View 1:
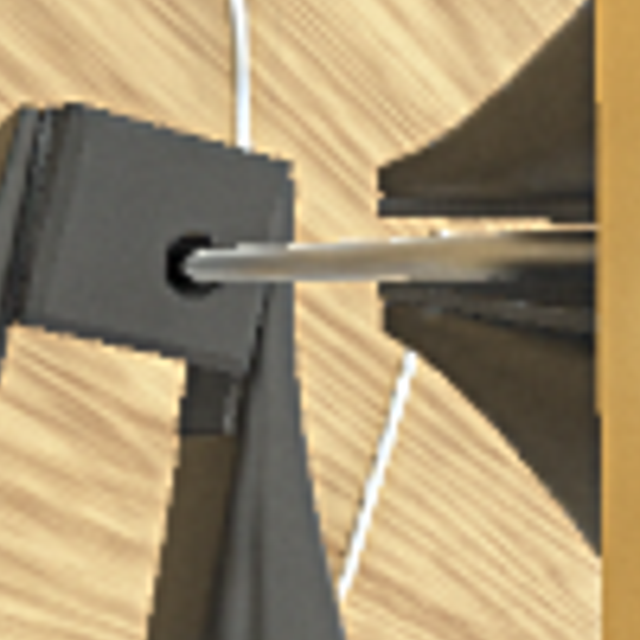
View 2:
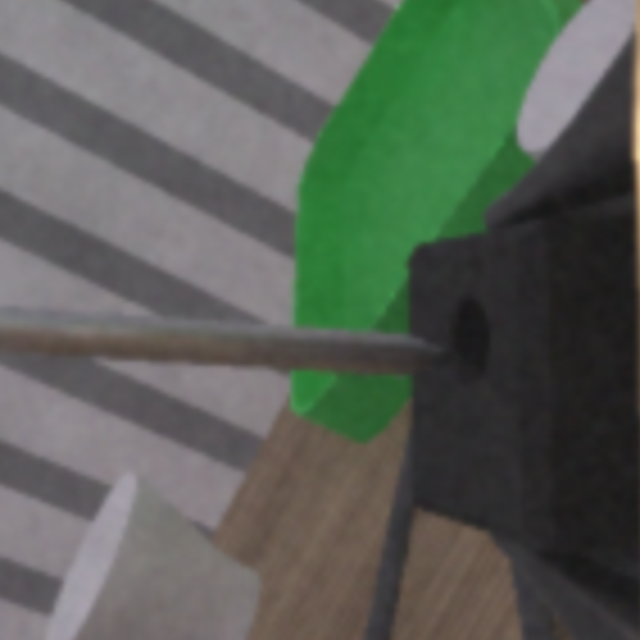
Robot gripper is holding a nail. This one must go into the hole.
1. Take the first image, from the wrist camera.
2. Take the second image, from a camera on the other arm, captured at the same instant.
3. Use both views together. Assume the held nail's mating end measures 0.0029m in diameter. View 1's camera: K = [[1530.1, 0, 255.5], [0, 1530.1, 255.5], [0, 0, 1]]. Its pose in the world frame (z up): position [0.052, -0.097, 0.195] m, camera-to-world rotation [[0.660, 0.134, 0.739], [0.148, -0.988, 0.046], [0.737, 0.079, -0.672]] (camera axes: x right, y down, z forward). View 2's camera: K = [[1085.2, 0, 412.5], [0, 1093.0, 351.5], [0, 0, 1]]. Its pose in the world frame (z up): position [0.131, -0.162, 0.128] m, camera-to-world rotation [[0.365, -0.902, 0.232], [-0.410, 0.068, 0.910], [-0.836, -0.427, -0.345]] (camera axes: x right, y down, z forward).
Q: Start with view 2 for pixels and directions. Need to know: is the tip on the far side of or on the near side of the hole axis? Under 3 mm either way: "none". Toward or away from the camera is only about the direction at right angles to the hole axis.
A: none

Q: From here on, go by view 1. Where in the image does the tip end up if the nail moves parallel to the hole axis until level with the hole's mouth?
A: [180, 267]

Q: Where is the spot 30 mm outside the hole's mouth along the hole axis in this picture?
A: [327, 273]

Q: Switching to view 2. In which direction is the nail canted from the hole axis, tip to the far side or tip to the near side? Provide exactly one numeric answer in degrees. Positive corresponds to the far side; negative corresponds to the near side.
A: -3

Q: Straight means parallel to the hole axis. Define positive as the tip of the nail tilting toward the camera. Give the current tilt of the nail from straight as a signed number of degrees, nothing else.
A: 3

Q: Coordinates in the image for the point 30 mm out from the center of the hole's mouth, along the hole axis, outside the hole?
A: [26, 352]

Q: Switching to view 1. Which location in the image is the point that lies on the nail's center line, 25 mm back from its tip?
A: [317, 262]

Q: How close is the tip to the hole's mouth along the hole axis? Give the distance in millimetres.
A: 0.8 mm

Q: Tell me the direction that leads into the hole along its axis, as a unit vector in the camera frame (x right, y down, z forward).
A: [-0.36, -0.01, 0.93]

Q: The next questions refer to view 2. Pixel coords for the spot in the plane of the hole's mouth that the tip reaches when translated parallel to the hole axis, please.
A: [471, 358]

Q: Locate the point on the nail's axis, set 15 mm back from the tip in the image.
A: [253, 345]

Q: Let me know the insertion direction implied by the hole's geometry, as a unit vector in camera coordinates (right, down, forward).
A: [0.91, -0.03, 0.41]

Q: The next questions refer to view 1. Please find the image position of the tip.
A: [183, 267]

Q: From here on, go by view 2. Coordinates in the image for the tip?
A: [461, 358]

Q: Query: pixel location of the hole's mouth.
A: [468, 340]

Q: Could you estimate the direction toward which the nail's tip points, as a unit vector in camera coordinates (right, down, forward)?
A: [0.93, 0.06, 0.36]

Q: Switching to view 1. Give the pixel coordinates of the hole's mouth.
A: [194, 266]

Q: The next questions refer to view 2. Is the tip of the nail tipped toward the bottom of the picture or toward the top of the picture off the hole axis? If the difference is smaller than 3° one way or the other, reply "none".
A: down

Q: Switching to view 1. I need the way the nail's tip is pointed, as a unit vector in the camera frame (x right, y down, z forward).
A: [-0.45, 0.02, 0.89]
